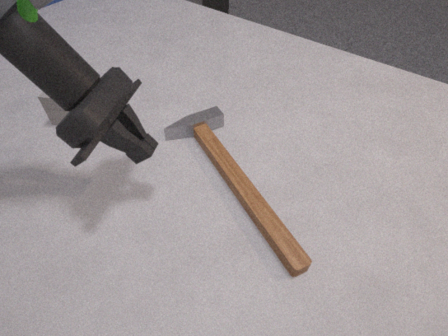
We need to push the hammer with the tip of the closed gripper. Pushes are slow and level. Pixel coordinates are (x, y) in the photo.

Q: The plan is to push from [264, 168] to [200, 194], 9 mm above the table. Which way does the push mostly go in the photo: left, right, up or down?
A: left

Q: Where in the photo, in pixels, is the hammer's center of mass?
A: [204, 131]

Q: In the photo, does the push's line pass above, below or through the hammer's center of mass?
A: Below it

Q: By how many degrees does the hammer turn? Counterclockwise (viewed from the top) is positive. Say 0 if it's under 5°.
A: -38
